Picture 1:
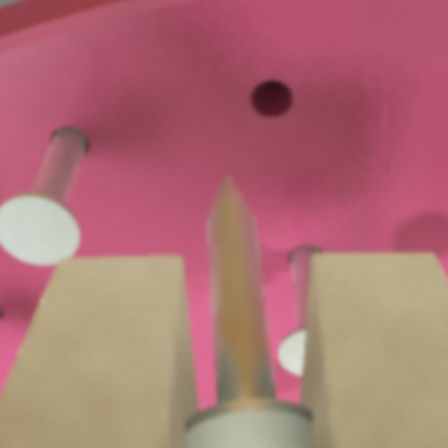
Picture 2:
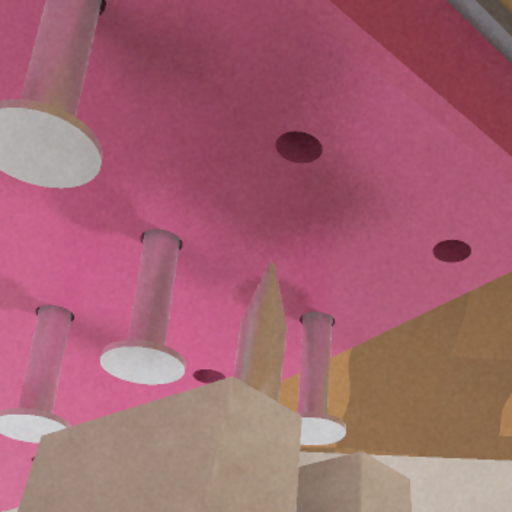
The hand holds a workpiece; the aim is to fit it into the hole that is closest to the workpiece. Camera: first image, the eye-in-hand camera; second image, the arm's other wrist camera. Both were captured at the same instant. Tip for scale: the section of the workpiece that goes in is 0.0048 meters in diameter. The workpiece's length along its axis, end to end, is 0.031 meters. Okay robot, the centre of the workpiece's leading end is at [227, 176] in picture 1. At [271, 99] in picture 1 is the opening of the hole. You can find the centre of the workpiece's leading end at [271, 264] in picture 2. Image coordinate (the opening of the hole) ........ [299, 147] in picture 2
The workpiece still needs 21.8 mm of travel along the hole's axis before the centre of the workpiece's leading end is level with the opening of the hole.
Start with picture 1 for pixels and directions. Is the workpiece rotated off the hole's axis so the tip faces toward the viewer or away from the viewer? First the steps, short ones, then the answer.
Tip at [227, 176]
30 mm back along its center line: [249, 436]
If it were straight, that would be at [222, 415]
The difference has a component of 24.7 px away from the viewer
At about 7.33 px/mm, that's 24.7 / 7.33 = 3.4 mm
Its rear end leans asin(3.4 / 30) = 7° that way, so its tip points toward the viewer
So: toward

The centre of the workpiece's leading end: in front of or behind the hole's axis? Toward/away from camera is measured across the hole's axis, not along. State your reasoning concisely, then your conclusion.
Picture 1: tip at [227, 176], hole at [271, 99]
Picture 2: tip at [271, 264], hole at [299, 147]
Let g be the gap along the axis, d the offset away from picture 1's camera, and s the offset to the right in picture 1
s ≈ -5.6 mm
In picture 1 it looks 7.7 mm out along the axis: 0.46 g + 0.88 d + 0.06 s = 7.7
In picture 2 it looks 12.5 mm out along the axis: 0.75 g + 0.44 d + 0.5 s = 12.5
Solving: g = 21.7 mm, d = -2.2 mm
So: in front

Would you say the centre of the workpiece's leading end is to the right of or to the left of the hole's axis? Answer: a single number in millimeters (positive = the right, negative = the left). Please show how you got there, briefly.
Tip at [227, 176], hole at [271, 99]
Gap along the axis ≈ 21.8 mm
Pushed straight in, it lands at [229, 85]
Its miss has a component of 42.1 px to the left
Scale that way ≈ 7.46 px/mm
Offset = 42.1 / 7.46 = 5.6 mm
So: -5.6

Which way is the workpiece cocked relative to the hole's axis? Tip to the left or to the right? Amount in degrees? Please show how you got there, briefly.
Tip at [227, 176]
30 mm back along its center line: [249, 436]
If it were straight, that would be at [222, 415]
The difference has a component of 25.6 px to the right
At about 13.42 px/mm, that's 25.6 / 13.42 = 1.9 mm
Its rear end leans asin(1.9 / 30) = 4° that way, so its tip points to the left
So: 4 degrees left
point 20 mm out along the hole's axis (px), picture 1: [279, 183]
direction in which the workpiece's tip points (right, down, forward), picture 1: [-0.06, -0.78, 0.62]
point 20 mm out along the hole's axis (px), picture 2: [289, 281]
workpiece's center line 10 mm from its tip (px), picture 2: [261, 349]
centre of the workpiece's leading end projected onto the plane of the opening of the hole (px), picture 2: [284, 112]

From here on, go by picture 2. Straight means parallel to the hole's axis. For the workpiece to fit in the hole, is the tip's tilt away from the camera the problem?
No

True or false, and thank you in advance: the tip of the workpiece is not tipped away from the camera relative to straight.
True

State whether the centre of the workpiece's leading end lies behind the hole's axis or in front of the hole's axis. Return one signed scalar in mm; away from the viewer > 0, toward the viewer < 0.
-5.7
